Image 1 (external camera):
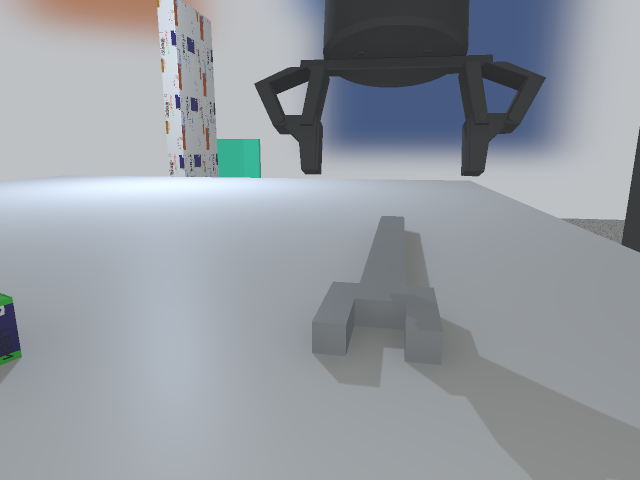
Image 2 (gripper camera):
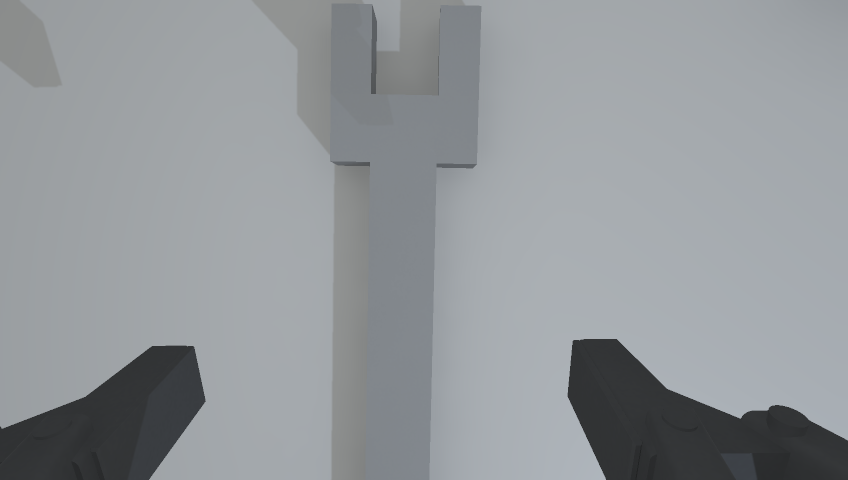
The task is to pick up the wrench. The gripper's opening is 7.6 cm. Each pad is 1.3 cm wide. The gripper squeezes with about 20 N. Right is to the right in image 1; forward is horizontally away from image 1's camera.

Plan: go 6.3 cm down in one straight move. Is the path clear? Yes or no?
No
